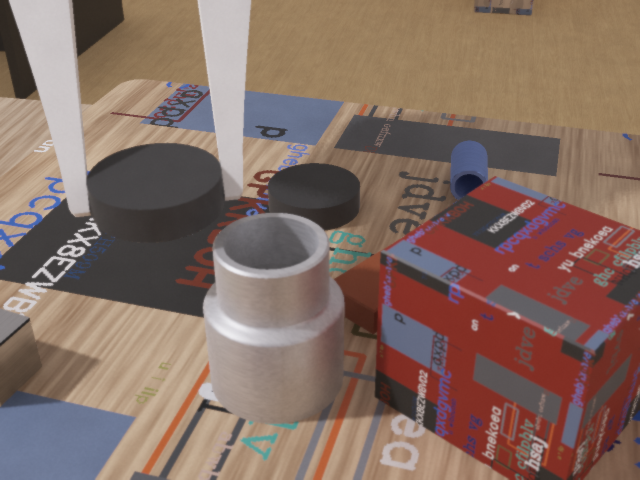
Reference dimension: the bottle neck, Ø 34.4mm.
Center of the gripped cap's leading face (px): [159, 206]
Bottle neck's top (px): [271, 242]
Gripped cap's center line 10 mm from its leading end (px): [155, 178]
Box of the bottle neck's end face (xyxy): [214, 213, 326, 274]
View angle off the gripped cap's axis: 59 deg
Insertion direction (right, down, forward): [0.01, 0.84, 0.55]
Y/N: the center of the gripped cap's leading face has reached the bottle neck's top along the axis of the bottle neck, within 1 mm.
No
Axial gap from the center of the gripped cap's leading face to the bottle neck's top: 3.9 mm
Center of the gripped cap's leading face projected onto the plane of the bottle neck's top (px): [160, 217]
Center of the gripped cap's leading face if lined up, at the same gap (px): [270, 230]
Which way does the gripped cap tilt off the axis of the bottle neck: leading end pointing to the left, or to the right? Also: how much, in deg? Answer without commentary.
0 deg
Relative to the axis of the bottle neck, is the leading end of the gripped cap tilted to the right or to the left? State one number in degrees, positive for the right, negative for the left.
0
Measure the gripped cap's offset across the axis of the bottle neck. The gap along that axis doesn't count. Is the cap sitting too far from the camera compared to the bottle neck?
Yes
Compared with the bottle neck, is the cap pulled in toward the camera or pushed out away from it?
Pushed out
